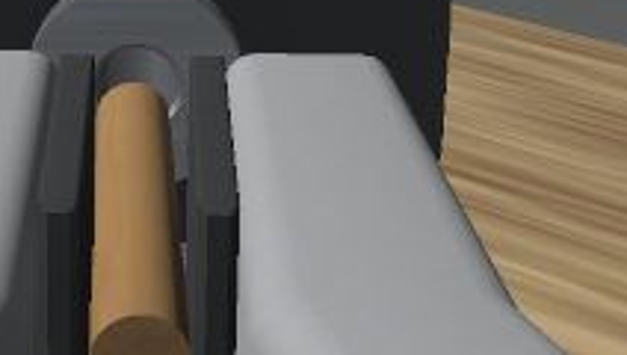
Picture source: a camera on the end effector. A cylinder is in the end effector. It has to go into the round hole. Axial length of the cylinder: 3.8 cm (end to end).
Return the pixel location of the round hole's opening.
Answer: (135, 88)
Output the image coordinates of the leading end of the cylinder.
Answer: (133, 117)
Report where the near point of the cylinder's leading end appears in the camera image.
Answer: (133, 82)
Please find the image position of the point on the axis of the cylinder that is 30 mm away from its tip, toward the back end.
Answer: (138, 295)
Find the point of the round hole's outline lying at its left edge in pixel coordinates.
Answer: (93, 87)
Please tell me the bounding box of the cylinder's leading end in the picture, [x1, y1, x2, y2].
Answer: [97, 82, 169, 151]
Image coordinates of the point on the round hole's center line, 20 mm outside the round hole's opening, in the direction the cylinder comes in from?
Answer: (133, 197)
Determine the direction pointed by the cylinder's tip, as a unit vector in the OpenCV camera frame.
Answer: [0.01, -0.28, 0.96]
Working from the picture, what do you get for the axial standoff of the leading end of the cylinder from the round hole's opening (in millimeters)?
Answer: 4.4 mm
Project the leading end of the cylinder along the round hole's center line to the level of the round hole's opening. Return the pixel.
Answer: (133, 95)
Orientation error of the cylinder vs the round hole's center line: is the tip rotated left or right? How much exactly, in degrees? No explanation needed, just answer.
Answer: Left, 1 deg
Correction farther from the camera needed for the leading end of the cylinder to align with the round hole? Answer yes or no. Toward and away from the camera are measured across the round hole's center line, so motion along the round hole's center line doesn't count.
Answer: No
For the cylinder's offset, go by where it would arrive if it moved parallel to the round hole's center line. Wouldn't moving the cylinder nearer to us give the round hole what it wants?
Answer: Yes
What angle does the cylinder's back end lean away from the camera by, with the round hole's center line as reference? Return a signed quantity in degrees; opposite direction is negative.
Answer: -2
